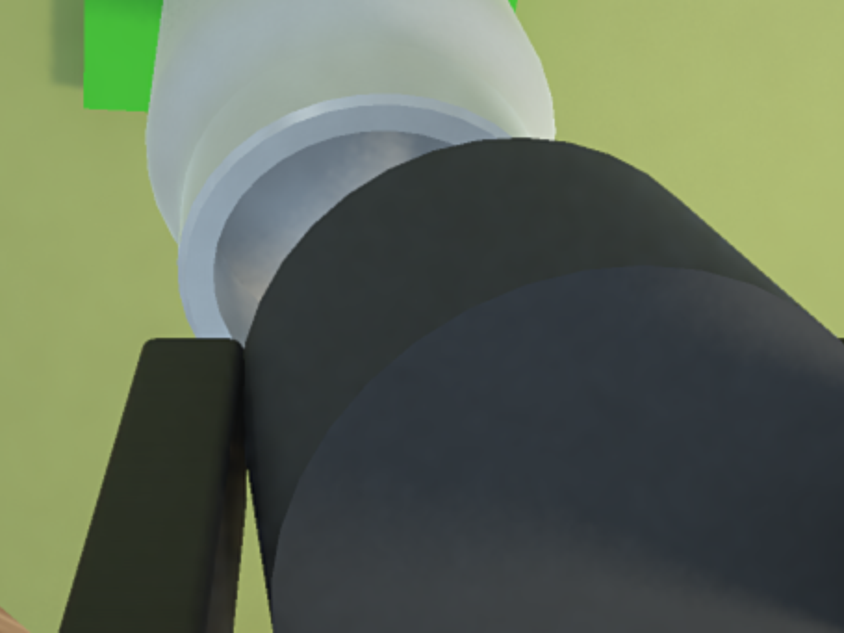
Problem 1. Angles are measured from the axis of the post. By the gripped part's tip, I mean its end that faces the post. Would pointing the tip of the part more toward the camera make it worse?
No

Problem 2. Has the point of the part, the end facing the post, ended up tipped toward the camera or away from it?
Away from it

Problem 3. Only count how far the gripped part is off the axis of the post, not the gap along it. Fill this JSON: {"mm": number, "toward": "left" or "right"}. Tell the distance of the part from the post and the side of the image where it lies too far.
{"mm": 9, "toward": "right"}

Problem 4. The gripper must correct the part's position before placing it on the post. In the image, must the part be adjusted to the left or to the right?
To the left

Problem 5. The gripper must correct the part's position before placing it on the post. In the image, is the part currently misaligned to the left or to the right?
To the right

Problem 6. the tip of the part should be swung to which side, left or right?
right
